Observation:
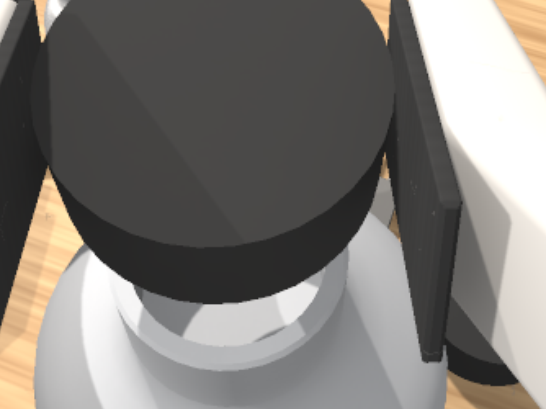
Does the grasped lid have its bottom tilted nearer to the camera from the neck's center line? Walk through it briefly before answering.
Bottom at (220, 151)
10 mm back along its center line: (215, 106)
If it were straight, that would be at (214, 102)
The difference has a component of 3.3 px nearer to the camera
At about 7.95 px/mm, that's 3.3 / 7.95 = 0.4 mm
Its top leans asin(0.4 / 10) = 2° that way, so its bottom points further from the camera
Final answer: No
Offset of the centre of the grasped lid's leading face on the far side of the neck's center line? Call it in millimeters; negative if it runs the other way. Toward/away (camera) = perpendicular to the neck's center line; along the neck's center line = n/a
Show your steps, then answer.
Bottom at (220, 151), neck at (227, 249)
Gap along the axis ≈ 19.5 mm
Pushed straight on, it lands at (228, 227)
Its miss has a component of 22.0 px further from the camera
Scale that way ≈ 7.04 px/mm
Offset = 22.0 / 7.04 = 3.1 mm
Final answer: 3.1
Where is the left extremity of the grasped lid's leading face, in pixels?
(59, 169)
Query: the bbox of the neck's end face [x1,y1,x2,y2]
[111, 149, 344, 363]
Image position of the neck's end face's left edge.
(111, 264)
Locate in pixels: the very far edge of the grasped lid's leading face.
(204, 21)
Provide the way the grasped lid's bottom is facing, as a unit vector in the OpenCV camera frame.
[0.00, 0.52, 0.86]
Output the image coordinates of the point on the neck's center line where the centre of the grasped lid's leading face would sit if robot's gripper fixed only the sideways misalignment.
(218, 175)
